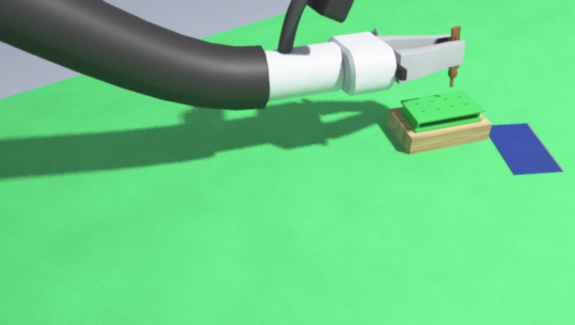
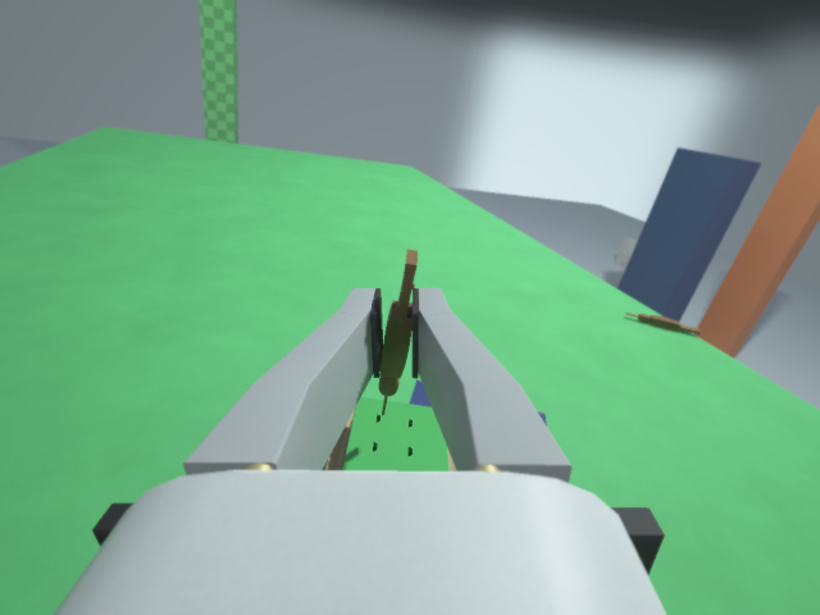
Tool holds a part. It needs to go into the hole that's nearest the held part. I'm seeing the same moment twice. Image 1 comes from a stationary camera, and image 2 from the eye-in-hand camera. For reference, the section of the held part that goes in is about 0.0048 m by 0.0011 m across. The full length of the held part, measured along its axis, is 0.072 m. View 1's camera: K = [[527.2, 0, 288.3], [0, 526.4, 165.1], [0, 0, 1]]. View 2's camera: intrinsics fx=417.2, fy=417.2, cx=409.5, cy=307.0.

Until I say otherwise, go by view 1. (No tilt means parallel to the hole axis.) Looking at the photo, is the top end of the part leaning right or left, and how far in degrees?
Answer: Left, 7°
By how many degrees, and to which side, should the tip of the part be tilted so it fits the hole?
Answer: 7° to the left
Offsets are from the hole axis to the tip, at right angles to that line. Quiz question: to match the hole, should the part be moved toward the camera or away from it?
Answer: Toward it
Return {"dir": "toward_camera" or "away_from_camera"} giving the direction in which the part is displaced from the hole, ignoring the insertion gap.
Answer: {"dir": "away_from_camera"}
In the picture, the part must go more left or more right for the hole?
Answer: More left
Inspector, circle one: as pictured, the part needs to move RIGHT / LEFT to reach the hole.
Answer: Left
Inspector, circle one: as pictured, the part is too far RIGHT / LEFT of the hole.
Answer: Right
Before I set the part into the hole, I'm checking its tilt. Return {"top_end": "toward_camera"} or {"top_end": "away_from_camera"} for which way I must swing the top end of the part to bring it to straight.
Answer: {"top_end": "away_from_camera"}
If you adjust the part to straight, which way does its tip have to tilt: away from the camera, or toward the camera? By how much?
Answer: Toward the camera, 5 degrees
